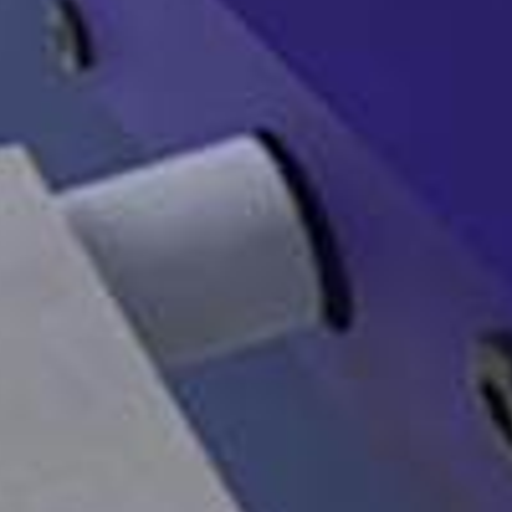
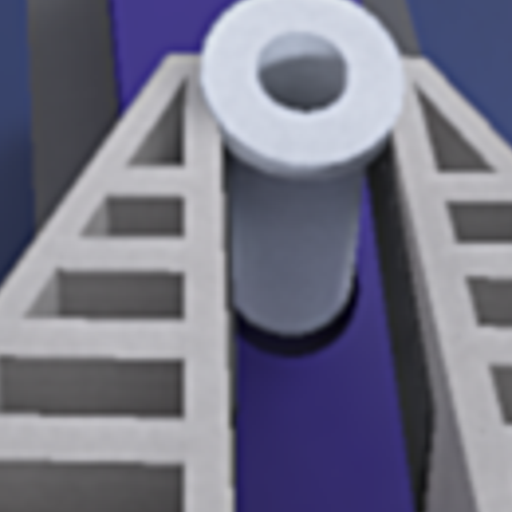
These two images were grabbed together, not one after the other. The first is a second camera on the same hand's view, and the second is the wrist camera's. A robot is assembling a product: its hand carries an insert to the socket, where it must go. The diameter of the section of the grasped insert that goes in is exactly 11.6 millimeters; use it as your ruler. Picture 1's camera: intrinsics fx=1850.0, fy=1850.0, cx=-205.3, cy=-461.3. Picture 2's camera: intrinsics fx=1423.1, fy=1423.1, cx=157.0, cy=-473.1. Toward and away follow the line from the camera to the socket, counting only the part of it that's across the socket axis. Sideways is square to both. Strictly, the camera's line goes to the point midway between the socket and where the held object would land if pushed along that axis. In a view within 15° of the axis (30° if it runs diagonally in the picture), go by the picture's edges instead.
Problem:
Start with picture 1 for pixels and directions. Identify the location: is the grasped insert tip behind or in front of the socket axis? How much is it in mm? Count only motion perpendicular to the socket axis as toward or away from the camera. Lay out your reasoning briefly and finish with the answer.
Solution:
Picture 1: tip at (277, 228), socket at (300, 228)
Picture 2: tip at (285, 266), socket at (286, 281)
Let g be the gap along the axis, d the offset away from picture 1's camera, and s the offset downward in picture 1
s ≈ -0.5 mm
In picture 1 it looks 1.4 mm out along the axis: 0.96 g + 0.28 d = 1.4
In picture 2 it looks -0.2 mm across the axis (right is positive): -0.8 d - 0.6 s = -0.2
Solving: g = 1.3 mm, d = 0.6 mm
Final answer: 0.6 mm behind
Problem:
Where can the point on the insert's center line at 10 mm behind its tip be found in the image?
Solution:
(130, 276)
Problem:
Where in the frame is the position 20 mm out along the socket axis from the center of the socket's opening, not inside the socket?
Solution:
(6, 333)
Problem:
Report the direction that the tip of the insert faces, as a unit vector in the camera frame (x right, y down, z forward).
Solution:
[0.96, -0.26, 0.12]
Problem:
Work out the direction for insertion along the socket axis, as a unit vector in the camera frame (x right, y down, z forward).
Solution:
[0.95, -0.27, 0.15]
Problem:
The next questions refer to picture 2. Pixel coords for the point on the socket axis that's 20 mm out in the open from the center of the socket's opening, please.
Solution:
(298, 159)
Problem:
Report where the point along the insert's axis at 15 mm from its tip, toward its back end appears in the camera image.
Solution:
(294, 169)
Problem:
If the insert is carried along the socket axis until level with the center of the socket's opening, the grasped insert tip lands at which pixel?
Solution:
(285, 273)
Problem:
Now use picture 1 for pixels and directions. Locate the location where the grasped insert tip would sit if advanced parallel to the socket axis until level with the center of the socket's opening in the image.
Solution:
(295, 222)
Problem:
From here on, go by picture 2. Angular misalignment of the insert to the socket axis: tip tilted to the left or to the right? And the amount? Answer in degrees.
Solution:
0°
